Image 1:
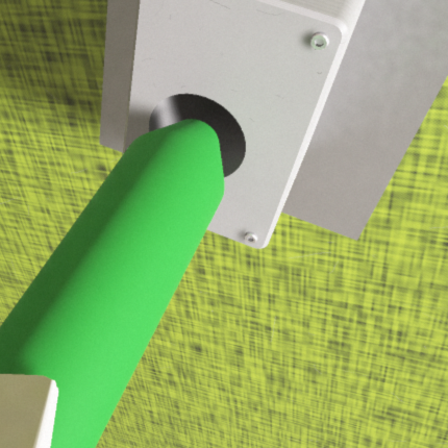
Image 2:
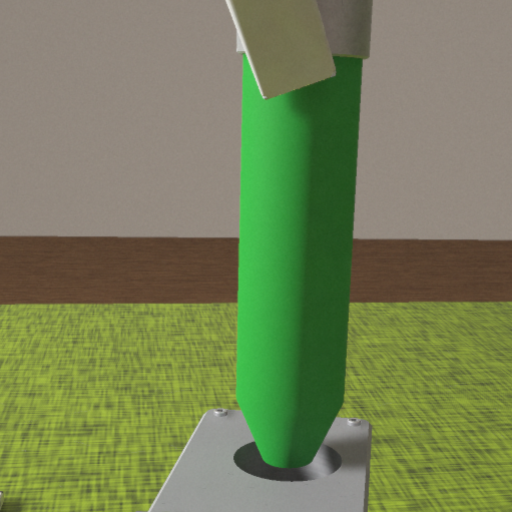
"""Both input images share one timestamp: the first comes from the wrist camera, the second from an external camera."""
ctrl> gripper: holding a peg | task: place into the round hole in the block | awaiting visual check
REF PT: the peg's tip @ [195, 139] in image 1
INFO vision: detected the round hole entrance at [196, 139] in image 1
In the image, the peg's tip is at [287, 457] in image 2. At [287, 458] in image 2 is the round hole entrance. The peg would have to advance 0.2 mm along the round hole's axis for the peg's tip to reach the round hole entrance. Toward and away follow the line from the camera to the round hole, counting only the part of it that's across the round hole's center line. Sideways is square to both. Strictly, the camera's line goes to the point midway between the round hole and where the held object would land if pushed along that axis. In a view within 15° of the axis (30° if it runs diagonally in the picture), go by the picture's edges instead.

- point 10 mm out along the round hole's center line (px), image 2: [289, 423]
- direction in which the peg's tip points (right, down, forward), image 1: [0.39, -0.68, 0.62]
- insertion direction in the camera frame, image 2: [-0.04, 0.96, 0.27]
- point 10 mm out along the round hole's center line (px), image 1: [183, 160]
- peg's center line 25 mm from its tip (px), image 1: [162, 195]
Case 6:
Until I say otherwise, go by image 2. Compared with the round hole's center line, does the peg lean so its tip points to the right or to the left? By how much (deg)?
0°
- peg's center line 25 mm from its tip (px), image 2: [291, 368]
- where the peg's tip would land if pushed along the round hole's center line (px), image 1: [196, 139]
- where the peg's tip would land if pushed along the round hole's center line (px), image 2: [287, 458]
